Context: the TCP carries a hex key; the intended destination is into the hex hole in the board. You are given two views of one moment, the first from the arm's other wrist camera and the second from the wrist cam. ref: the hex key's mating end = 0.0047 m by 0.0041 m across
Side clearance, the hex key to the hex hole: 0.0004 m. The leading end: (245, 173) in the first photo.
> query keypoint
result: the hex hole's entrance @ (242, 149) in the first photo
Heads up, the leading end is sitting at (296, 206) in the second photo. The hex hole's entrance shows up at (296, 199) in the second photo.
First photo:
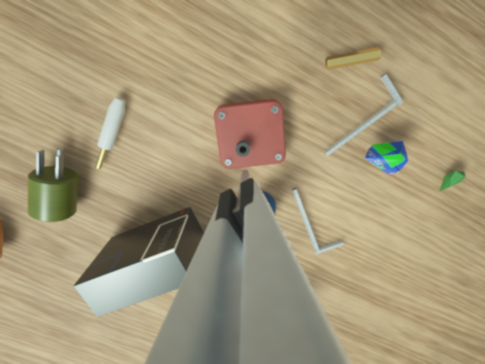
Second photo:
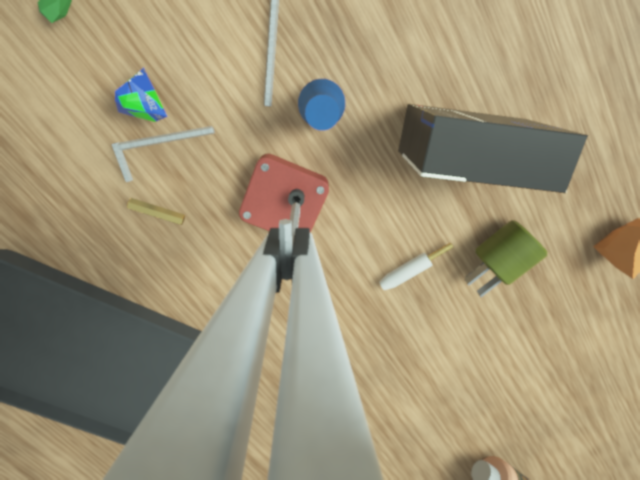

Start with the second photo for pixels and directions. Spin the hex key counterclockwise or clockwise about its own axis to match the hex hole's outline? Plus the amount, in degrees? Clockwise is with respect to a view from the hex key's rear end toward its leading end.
Unclear from this view: probably between 30 degrees clockwise and 1 degree counterclockwise. I'd look again from closer, or from another side.

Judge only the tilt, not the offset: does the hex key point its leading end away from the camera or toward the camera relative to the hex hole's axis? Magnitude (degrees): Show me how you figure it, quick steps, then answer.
Leading end at (296, 206)
50 mm back along its center line: (288, 258)
If it were straight, that would be at (289, 249)
The difference has a component of 9.3 px away from the camera
At about 2.29 px/mm, that's 9.3 / 2.29 = 4.1 mm
Its rear end leans asin(4.1 / 50) = 5° that way, so its leading end points toward the camera
=> toward, 5 degrees

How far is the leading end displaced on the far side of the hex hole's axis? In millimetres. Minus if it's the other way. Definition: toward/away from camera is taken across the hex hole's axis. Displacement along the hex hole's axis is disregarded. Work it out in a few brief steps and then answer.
The second photo: leading end at (296, 206), hex hole at (296, 199)
The first photo: leading end at (245, 173), hex hole at (242, 149)
Let g be the gap along the axis, d the offset away from the second photo's camera, and s the offset to the right in the second photo
s ≈ 0.5 mm
In the second photo it looks 3.4 mm out along the axis: 0.32 g + 0.95 d = 3.4
In the first photo it looks 13.3 mm out along the axis: 0.26 g - 0.91 d + 0.34 s = 13.3
Solving: g = 28.9 mm, d = -6.2 mm
=> -6.2
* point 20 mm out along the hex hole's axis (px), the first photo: (242, 158)
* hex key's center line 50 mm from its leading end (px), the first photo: (241, 204)
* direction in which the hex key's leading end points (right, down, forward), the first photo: [0.03, -0.27, 0.96]
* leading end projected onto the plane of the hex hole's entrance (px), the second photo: (298, 189)
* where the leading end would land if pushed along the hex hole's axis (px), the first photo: (245, 158)
